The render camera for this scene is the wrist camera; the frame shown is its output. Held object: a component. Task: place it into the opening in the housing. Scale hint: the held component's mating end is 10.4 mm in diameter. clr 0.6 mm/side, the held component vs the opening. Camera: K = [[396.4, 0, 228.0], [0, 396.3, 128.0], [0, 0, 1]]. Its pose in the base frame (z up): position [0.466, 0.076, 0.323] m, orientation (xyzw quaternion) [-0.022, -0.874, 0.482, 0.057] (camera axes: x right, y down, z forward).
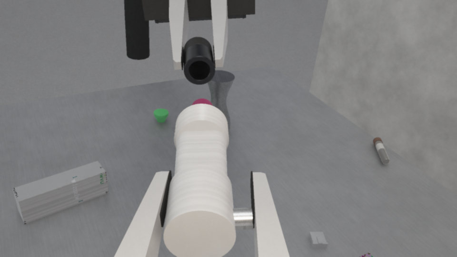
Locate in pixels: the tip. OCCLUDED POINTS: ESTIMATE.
x=202, y=107

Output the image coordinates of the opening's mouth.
x=199, y=70

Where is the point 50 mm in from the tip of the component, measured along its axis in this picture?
x=201, y=171

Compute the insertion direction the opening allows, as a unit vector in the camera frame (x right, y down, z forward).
[-0.09, -0.54, 0.84]

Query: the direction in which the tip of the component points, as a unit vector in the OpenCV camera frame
[-0.05, -0.52, 0.85]

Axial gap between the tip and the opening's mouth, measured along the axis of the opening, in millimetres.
39 mm

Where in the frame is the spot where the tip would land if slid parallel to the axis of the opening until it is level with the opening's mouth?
x=199, y=73

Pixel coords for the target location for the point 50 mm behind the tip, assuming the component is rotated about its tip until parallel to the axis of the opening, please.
x=207, y=173

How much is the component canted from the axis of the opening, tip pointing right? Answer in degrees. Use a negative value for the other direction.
+3

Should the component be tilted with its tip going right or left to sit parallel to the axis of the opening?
Left

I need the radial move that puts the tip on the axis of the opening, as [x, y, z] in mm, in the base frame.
[0.1, 0.0, 1.5]

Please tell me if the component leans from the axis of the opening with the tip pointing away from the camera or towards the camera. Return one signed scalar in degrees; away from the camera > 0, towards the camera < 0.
+1

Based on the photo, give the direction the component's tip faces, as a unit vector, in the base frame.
[-0.05, -1.00, -0.01]

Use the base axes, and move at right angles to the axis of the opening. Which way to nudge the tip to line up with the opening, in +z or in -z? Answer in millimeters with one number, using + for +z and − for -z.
+1

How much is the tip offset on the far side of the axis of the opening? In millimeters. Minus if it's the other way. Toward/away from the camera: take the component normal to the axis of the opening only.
+1

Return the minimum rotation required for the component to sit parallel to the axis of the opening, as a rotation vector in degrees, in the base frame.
[-1, 0, 3]
